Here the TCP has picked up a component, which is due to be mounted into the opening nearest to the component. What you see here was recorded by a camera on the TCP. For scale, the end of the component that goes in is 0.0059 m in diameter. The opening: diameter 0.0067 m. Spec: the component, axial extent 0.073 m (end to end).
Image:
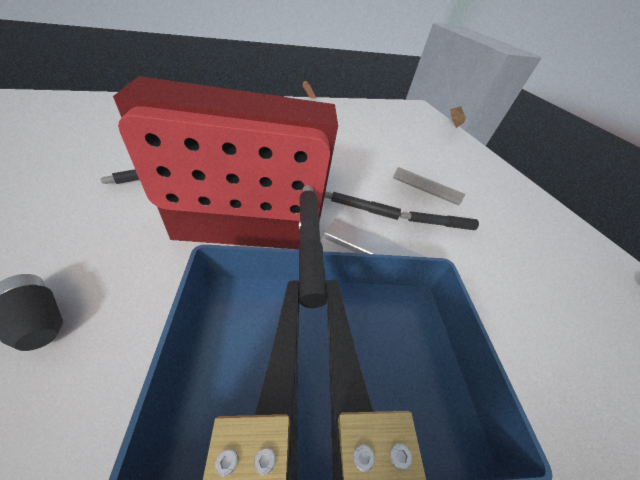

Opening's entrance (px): (297, 185)
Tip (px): (307, 187)
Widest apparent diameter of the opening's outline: 12 px
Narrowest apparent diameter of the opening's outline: 10 px
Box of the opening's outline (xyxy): [291, 180, 303, 190]
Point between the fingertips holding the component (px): (312, 283)
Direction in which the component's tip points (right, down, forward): [-0.06, -0.73, 0.69]
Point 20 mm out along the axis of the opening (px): (296, 208)
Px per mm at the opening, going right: 1.8
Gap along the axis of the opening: 0.6 mm
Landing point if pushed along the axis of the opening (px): (307, 186)
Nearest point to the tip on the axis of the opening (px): (297, 186)

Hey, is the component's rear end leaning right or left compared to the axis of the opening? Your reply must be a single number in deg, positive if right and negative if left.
2

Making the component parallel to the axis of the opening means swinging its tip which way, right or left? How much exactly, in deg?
Right, 2°

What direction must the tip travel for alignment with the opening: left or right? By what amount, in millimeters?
Left, 5.6 mm
